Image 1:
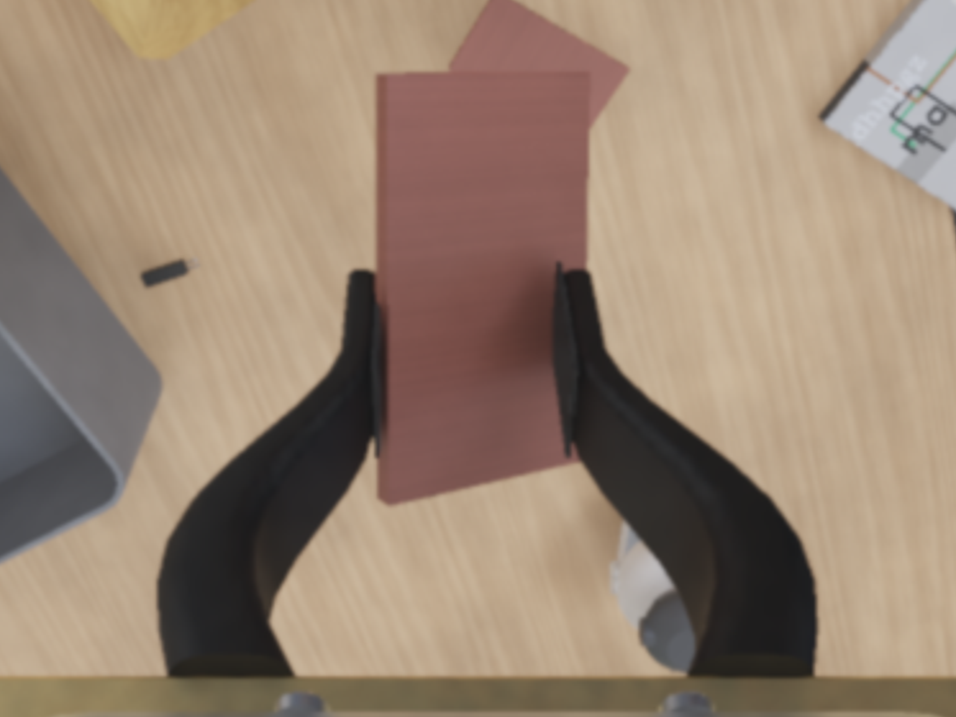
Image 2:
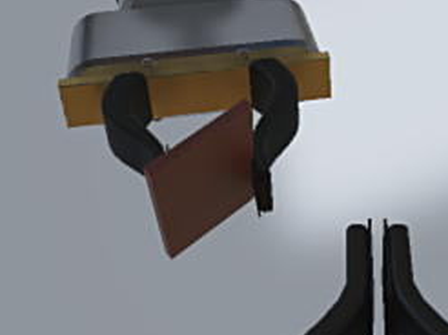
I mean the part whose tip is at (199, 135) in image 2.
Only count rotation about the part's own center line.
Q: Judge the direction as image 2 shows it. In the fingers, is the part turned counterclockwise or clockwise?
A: Counterclockwise
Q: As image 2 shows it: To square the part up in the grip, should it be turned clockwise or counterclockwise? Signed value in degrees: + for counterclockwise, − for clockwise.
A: -32
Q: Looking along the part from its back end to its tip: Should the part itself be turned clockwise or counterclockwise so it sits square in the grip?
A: Counterclockwise
